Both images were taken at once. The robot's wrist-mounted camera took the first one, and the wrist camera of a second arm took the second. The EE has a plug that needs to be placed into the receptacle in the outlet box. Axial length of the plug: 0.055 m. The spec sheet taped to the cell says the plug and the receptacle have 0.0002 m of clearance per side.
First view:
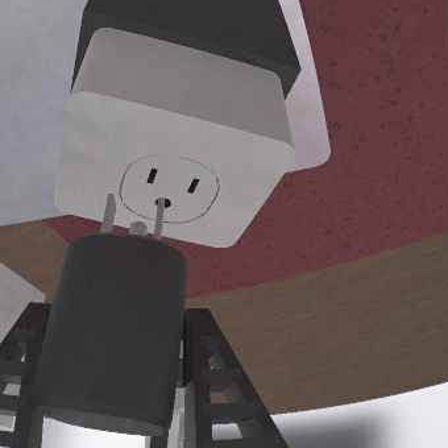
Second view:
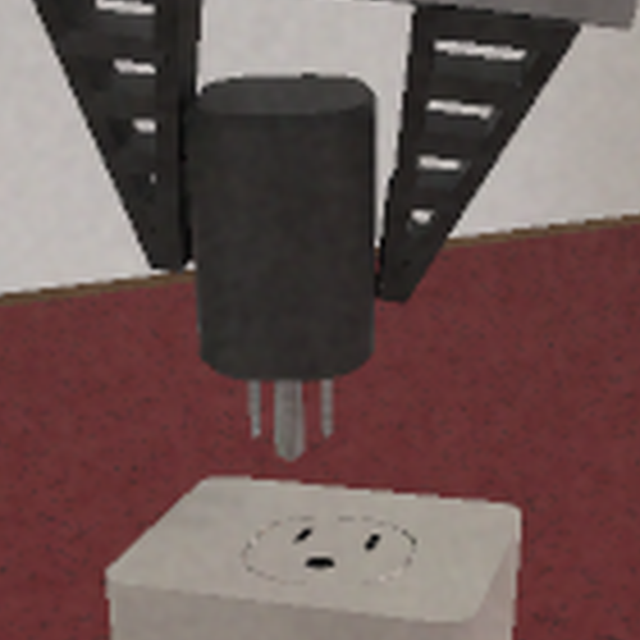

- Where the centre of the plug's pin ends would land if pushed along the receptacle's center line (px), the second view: [292, 528]
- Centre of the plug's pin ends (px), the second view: [291, 441]
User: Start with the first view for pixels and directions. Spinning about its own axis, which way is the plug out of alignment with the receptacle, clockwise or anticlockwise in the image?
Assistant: It's out anticlockwise.
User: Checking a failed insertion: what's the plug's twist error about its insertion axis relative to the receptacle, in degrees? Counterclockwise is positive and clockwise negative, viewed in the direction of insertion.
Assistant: 15.4°
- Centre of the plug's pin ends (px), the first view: [138, 213]
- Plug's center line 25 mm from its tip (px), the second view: [287, 295]
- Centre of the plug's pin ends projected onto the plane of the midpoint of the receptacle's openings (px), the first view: [144, 168]
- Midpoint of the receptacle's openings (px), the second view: [329, 549]
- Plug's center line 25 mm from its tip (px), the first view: [124, 299]
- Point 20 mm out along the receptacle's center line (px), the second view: [329, 437]
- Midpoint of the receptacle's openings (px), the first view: [168, 191]
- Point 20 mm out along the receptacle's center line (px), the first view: [162, 246]
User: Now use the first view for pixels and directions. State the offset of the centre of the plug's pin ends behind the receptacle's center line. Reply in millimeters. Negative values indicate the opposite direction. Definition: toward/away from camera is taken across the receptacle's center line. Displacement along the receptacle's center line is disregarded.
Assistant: -9.0
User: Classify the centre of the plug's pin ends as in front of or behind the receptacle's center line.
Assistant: In front
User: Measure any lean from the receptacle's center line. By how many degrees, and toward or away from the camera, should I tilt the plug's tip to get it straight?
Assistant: 3.8 degrees, away from the camera.
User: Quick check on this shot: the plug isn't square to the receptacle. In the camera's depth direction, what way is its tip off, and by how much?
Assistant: Toward the camera, 3.8°
